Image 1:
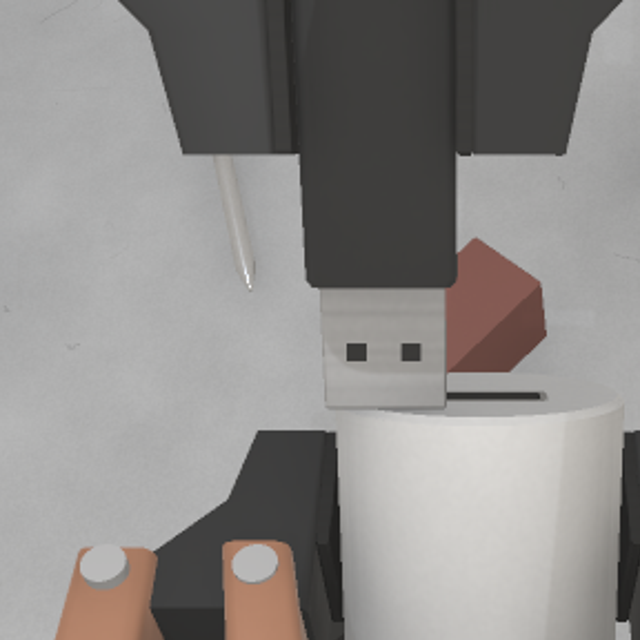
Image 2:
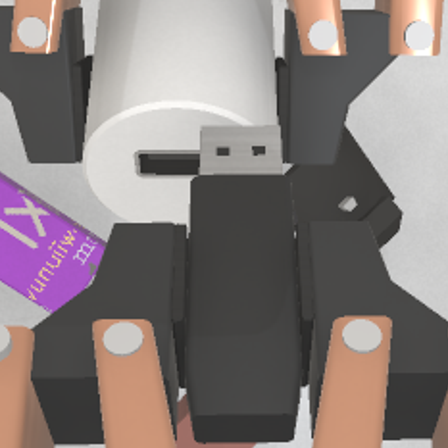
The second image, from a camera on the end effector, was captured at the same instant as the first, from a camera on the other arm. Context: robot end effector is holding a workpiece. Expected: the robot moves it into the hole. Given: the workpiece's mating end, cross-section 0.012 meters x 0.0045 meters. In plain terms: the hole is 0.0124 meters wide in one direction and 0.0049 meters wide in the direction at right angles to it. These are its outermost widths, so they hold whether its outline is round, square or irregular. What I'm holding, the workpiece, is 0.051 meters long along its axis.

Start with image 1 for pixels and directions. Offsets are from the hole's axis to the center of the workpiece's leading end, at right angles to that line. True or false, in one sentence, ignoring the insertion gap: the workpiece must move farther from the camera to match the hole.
True, it must move farther from the camera.
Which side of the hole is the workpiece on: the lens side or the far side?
the lens side
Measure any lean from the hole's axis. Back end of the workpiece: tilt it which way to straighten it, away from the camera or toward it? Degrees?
Away from the camera, 4°
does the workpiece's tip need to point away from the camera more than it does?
no
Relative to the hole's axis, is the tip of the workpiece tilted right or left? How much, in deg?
0°
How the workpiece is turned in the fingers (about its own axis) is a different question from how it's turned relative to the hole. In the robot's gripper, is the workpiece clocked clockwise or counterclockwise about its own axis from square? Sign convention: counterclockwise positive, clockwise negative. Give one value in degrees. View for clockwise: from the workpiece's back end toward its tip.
0
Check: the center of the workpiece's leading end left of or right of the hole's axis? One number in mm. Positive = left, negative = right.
10
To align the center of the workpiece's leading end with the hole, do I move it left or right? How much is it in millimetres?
10 mm right
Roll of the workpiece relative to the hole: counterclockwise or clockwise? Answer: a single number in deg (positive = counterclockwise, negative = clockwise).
1
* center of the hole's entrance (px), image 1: (482, 396)
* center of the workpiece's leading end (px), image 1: (387, 404)
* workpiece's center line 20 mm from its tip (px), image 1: (381, 196)
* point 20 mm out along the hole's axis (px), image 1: (482, 200)
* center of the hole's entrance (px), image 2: (179, 164)
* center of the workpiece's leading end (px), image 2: (240, 135)
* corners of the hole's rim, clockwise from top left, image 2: (138, 153), (218, 153), (218, 174), (140, 174)
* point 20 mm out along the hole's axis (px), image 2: (175, 267)
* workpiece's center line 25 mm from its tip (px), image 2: (242, 262)
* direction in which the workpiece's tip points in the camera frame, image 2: [-0.03, -0.81, 0.59]
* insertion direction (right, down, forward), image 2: [-0.03, -0.84, 0.53]
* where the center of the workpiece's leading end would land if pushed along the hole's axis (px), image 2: (240, 134)
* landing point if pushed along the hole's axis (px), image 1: (387, 407)
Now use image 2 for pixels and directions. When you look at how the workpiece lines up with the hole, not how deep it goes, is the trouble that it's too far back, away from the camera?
No
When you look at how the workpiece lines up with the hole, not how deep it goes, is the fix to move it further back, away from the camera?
Yes
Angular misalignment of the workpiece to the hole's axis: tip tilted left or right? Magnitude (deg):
0°
